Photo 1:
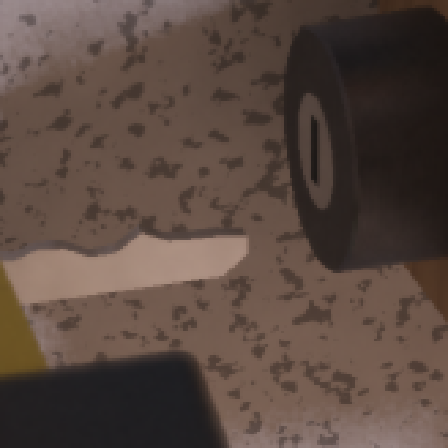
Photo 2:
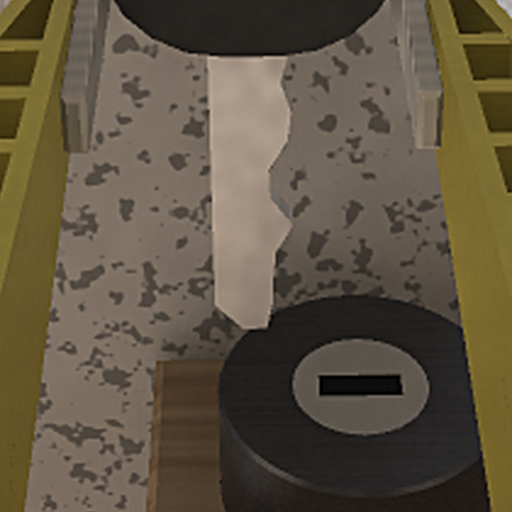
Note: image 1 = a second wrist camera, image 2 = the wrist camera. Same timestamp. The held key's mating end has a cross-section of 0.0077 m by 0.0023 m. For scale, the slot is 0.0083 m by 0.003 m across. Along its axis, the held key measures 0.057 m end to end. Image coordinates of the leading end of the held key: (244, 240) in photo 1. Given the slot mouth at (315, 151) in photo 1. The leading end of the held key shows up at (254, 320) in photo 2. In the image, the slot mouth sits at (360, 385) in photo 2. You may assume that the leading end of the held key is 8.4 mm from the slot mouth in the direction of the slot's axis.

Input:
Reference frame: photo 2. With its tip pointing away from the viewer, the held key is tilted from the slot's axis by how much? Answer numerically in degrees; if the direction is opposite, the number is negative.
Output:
0.0
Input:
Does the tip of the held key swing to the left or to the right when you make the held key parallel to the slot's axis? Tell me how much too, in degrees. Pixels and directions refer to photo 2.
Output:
0.0°
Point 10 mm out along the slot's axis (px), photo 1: (228, 164)
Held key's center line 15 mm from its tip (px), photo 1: (122, 258)
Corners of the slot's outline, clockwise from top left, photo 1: (311, 113), (319, 122), (319, 188), (311, 178)
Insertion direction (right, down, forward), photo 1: [0.99, -0.14, -0.09]
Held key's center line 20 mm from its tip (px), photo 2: (252, 152)
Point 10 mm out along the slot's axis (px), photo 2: (362, 308)
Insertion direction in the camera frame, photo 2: [0.01, 0.87, 0.49]
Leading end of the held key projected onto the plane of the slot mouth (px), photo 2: (255, 385)
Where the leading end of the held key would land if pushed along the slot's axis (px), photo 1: (314, 230)
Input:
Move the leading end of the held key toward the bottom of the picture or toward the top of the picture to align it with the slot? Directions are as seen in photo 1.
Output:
Up
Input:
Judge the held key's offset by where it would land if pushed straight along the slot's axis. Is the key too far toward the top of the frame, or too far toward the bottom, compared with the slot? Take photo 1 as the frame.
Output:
Too far toward the bottom
